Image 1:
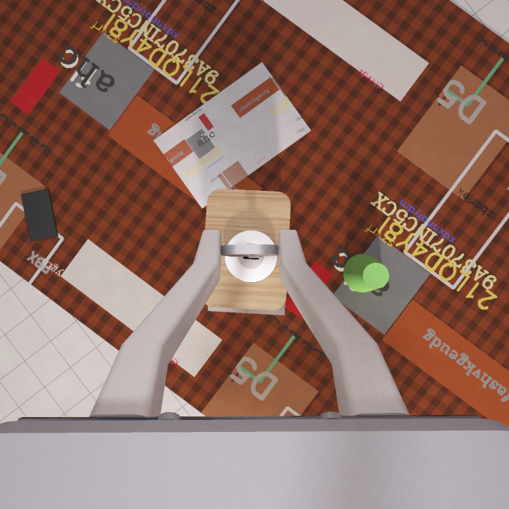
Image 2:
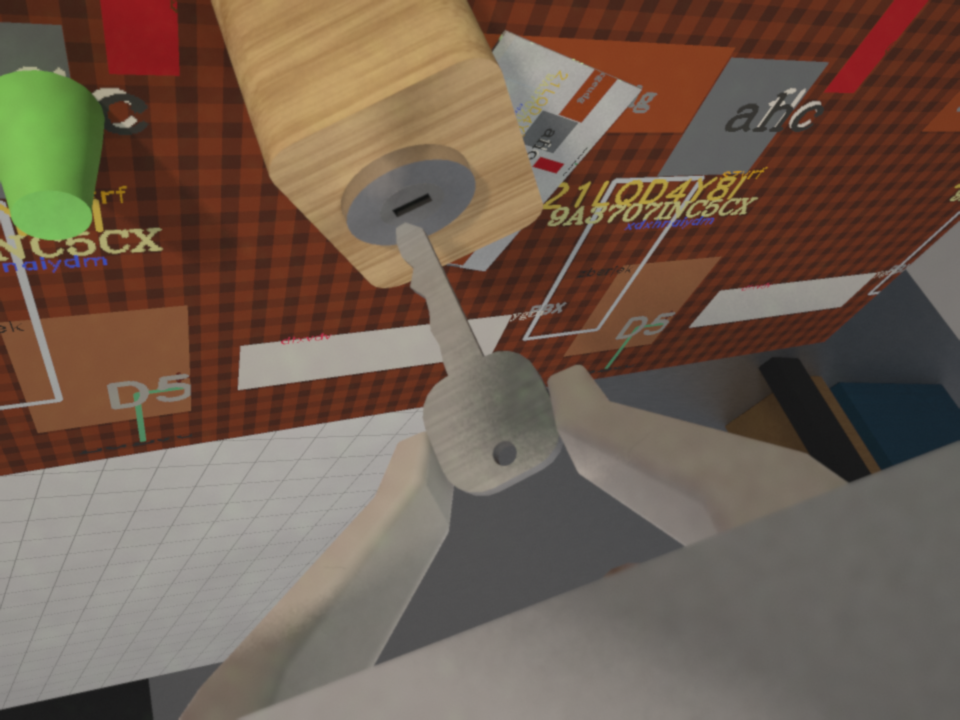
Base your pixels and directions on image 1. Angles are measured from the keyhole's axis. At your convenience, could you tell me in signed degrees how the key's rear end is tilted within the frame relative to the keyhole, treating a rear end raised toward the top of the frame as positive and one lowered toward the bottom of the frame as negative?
-5°
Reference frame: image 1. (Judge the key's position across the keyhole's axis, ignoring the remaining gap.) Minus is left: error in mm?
3.2 mm
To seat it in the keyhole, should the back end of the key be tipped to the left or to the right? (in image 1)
right
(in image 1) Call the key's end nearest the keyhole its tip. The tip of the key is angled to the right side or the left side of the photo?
It is angled to the right side.
